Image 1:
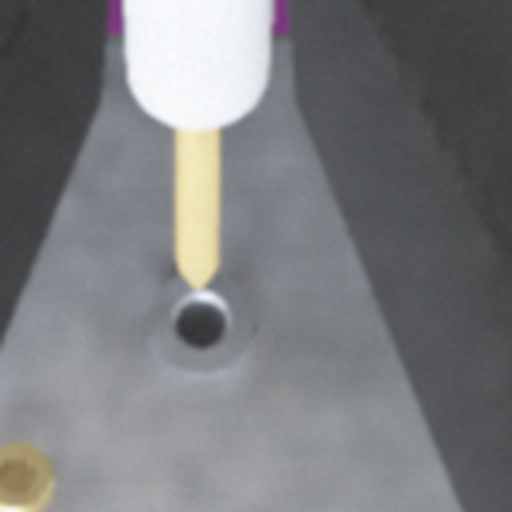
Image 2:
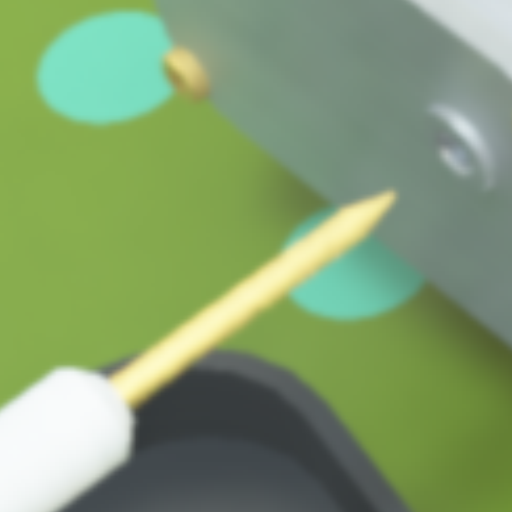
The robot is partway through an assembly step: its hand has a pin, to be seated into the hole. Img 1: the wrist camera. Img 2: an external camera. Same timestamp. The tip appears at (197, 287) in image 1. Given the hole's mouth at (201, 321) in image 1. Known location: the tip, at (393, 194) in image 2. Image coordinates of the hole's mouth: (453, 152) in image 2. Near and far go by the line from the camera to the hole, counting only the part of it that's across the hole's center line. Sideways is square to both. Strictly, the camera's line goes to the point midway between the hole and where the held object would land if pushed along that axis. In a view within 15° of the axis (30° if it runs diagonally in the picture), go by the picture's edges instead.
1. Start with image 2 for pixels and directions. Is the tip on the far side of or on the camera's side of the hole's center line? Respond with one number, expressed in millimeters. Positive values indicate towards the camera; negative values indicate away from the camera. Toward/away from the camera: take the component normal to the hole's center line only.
0.5
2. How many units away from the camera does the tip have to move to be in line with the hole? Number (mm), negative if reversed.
0.5
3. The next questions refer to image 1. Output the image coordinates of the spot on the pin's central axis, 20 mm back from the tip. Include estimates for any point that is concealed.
(198, 157)
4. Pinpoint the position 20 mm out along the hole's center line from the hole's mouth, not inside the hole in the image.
(201, 198)
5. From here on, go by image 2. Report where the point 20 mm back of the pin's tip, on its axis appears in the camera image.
(208, 330)
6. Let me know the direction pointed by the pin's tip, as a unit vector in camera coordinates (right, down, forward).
[0.69, -0.51, 0.51]
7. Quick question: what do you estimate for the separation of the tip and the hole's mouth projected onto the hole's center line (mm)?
6.8
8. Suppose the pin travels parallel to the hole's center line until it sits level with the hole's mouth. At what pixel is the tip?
(454, 150)
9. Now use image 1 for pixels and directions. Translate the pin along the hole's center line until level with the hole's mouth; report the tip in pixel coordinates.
(197, 326)
